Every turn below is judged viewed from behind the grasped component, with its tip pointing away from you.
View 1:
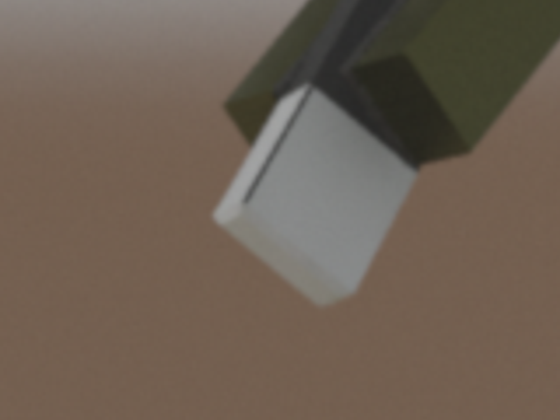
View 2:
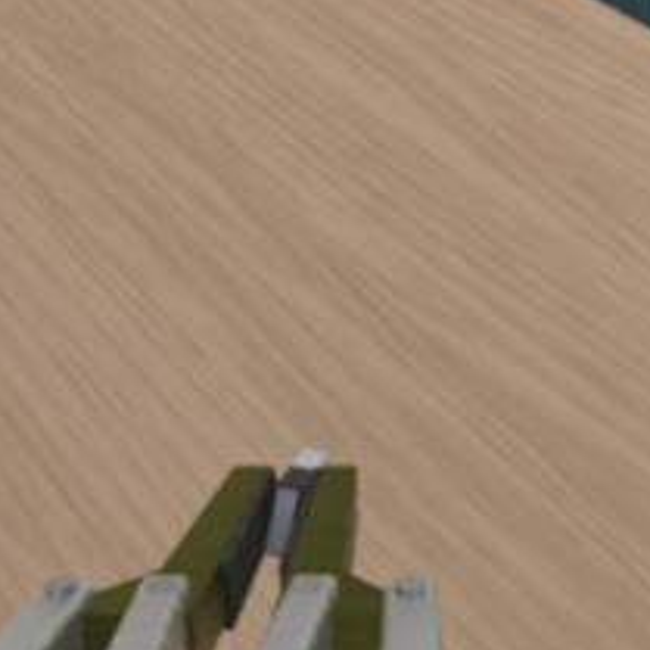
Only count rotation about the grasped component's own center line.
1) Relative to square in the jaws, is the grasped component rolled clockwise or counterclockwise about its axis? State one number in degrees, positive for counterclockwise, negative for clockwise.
-13
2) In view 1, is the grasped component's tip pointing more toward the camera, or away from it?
Toward
